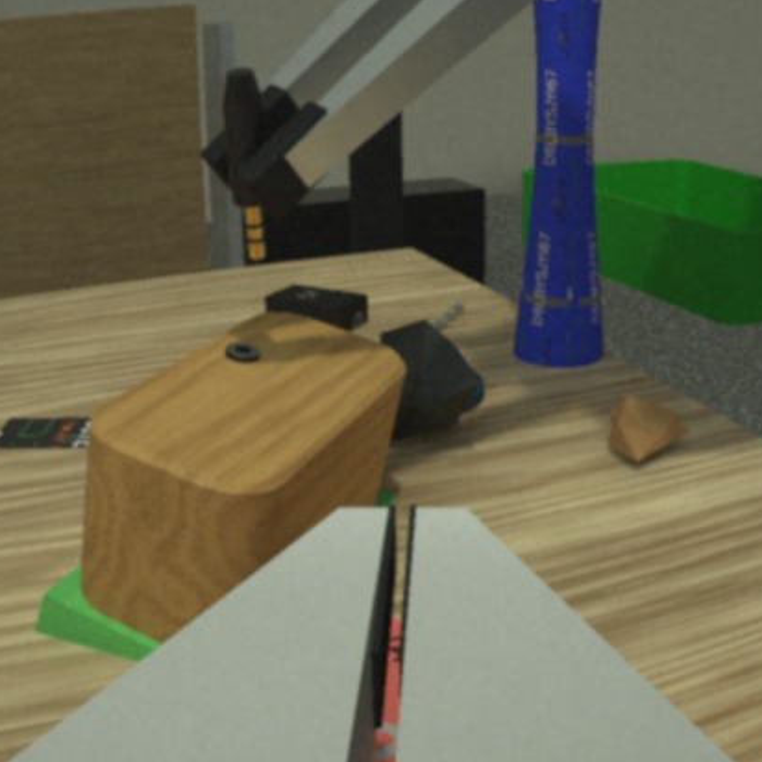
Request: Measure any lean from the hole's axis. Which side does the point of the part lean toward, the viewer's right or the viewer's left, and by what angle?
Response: The viewer's right, 14°
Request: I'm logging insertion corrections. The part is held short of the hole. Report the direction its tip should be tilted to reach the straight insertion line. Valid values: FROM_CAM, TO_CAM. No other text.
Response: TO_CAM
